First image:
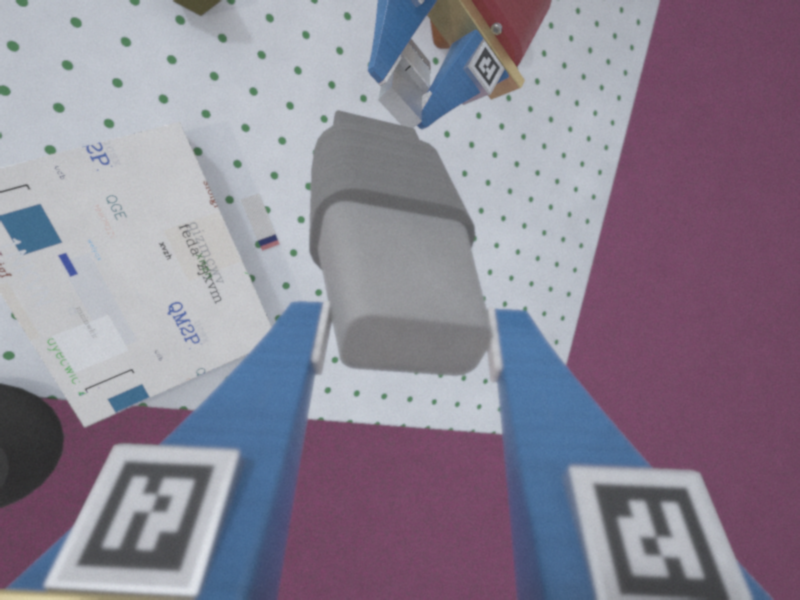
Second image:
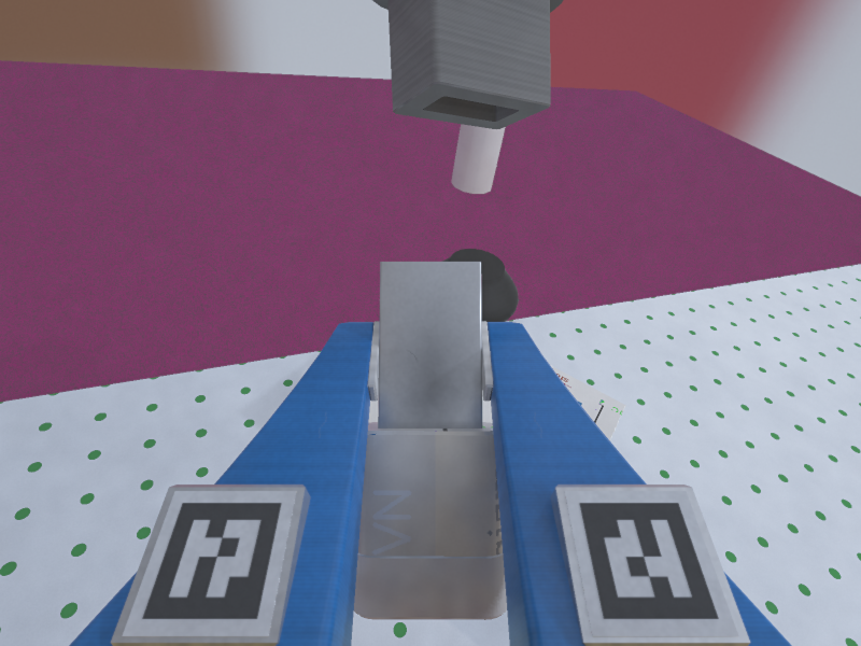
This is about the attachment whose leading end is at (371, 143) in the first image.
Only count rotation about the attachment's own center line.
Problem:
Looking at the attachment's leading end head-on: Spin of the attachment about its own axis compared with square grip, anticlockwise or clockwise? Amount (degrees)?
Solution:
15° anticlockwise
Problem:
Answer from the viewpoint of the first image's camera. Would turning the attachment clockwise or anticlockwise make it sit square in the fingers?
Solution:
anticlockwise
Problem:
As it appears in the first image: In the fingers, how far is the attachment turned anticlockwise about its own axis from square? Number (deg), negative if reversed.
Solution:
-15
